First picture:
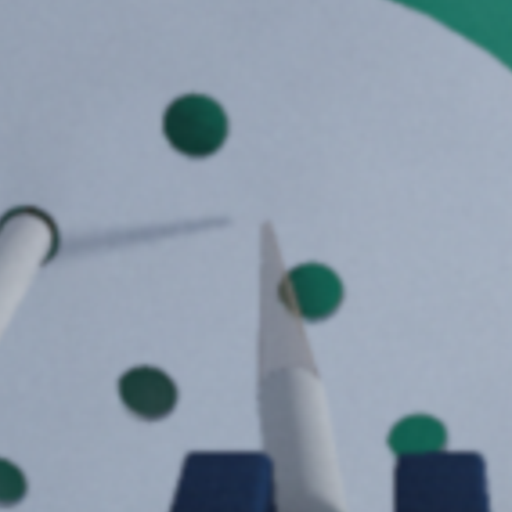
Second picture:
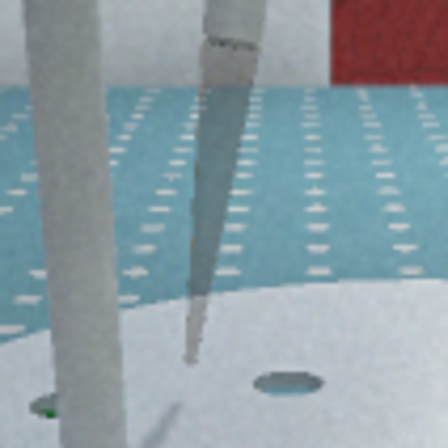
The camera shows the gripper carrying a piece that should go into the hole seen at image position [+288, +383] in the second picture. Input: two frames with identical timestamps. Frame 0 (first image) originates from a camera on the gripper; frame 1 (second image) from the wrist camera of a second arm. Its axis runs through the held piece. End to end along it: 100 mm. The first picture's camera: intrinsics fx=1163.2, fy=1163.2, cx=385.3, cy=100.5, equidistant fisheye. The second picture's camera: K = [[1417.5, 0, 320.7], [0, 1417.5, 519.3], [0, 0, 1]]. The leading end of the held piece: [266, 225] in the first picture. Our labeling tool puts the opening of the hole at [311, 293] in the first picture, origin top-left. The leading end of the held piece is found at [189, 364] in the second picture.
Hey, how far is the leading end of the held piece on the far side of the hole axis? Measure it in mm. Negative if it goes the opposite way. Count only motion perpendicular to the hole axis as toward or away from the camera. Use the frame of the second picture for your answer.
-1.8
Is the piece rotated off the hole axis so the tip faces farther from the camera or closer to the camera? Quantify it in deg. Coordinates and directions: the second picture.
0 degrees
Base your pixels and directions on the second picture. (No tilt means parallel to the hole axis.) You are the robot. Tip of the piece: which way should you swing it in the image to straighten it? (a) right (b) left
a
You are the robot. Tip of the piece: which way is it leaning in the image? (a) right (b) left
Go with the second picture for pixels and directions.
b
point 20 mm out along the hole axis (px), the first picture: [315, 345]
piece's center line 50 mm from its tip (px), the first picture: [295, 428]
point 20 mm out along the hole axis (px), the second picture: [286, 242]
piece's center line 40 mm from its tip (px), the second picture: [228, 66]
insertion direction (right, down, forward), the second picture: [0.00, 0.90, 0.43]
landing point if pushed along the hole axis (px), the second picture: [190, 389]
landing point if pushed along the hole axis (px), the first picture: [266, 217]
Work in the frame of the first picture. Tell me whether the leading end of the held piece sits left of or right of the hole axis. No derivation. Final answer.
left
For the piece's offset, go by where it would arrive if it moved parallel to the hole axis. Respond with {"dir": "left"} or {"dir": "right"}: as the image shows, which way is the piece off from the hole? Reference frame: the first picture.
{"dir": "left"}
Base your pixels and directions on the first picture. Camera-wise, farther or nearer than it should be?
Nearer
